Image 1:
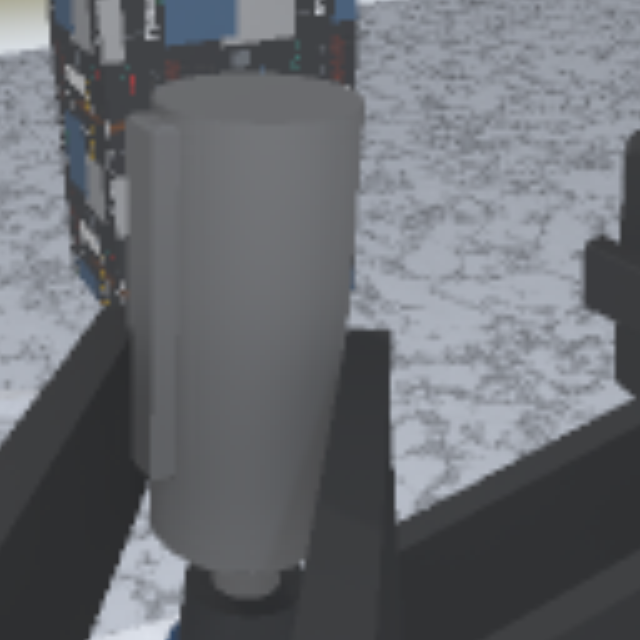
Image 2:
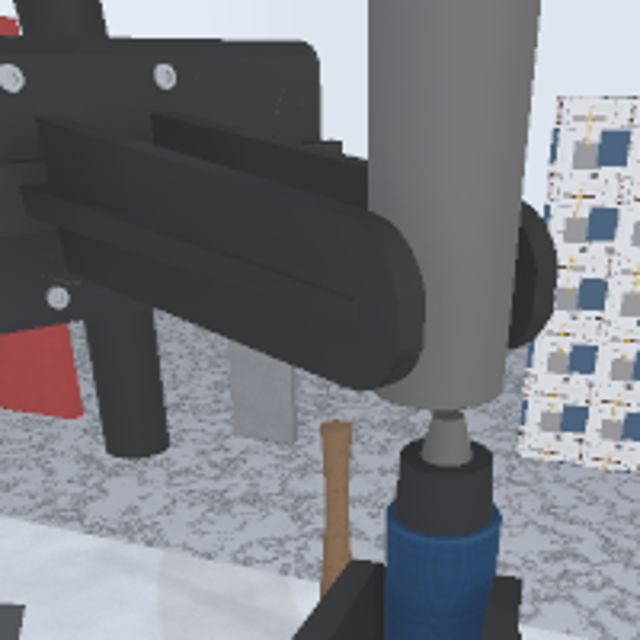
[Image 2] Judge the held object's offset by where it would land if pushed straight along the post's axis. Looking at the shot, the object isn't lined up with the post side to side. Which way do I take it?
Right
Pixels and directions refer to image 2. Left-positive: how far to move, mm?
-2.0 mm
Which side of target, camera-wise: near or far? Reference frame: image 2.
Far.
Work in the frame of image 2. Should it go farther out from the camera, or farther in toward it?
Farther in toward the camera, 2.7 mm.
